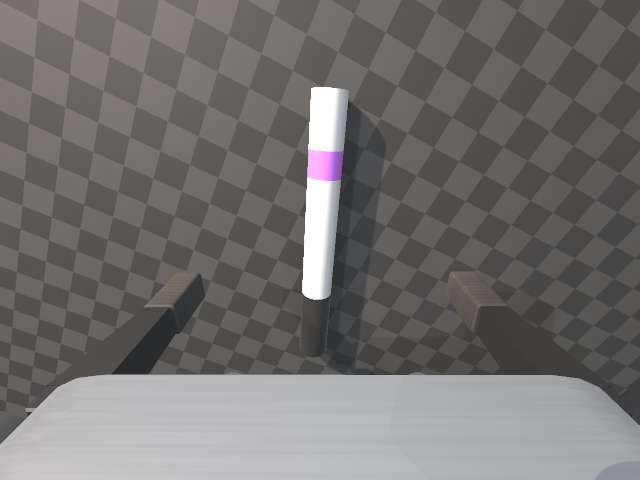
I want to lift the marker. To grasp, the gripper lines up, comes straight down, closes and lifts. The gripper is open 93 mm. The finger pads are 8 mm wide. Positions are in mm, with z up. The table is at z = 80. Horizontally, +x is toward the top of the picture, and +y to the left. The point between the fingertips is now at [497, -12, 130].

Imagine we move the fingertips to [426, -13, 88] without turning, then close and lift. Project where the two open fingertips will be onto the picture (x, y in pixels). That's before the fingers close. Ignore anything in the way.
[248, 349] and [400, 349]

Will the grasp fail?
No
